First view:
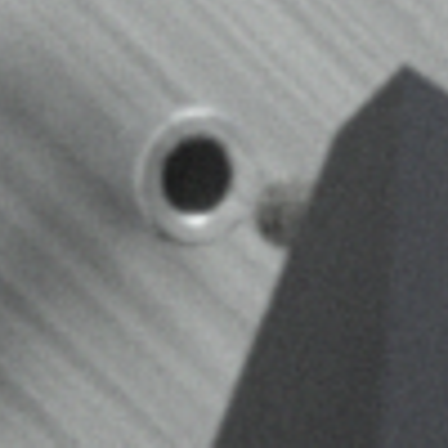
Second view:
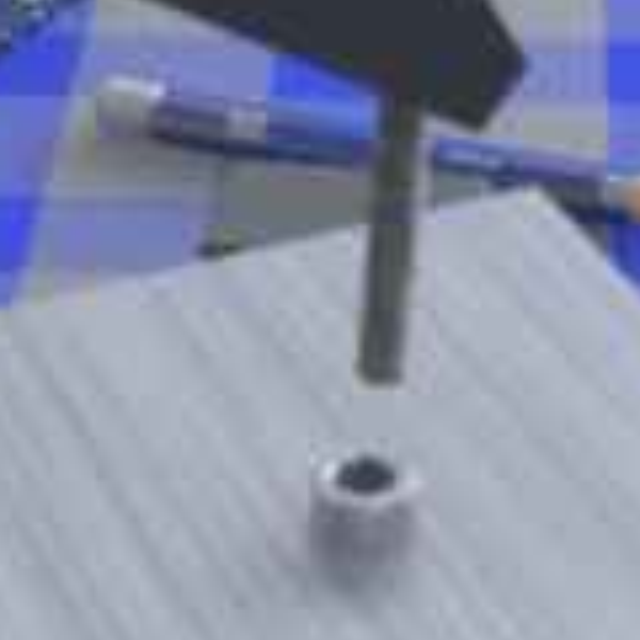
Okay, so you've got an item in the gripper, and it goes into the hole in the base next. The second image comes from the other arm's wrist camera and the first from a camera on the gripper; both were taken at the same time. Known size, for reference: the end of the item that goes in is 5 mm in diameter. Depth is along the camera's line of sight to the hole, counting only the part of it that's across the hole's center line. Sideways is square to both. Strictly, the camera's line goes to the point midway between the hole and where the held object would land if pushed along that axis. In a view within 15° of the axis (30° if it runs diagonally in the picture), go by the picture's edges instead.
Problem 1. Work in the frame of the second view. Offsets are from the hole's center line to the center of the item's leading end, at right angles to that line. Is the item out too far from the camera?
No
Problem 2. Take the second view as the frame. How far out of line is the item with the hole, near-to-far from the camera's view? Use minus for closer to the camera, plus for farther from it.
-2 mm
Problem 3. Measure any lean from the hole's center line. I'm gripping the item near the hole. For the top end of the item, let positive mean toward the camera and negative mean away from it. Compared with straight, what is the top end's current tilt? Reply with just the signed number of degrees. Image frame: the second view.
-3.3
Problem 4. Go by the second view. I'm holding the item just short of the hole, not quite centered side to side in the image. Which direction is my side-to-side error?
Rightward.
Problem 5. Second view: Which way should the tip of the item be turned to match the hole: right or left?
Right
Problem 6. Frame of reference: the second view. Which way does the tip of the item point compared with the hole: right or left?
Left
